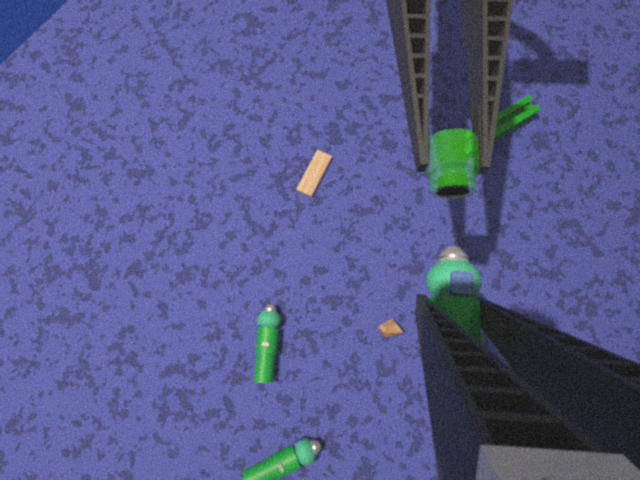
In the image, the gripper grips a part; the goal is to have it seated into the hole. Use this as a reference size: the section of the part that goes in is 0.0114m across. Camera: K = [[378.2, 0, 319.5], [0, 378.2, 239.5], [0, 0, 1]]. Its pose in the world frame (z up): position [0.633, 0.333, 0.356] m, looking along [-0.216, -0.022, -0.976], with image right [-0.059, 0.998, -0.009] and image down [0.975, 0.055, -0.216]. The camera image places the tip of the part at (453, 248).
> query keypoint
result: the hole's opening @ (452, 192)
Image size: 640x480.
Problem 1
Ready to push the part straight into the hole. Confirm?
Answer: No. Tilt the part's rear end 3° away from the camera, pivoting on its tip. Move the part 1.7 mm toward the camera. Then slide it straight in.
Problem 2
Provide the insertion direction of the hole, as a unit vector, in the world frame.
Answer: [-1.00, 0.00, -0.01]
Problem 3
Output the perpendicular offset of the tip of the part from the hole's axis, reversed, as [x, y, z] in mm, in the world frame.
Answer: [0.0, -0.2, 1.7]
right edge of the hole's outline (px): (468, 191)
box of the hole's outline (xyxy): [437, 187, 468, 197]
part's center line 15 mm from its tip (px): (453, 286)
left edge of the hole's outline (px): (437, 193)
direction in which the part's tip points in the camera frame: [0.09, -0.96, 0.27]
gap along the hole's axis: 23.0 mm
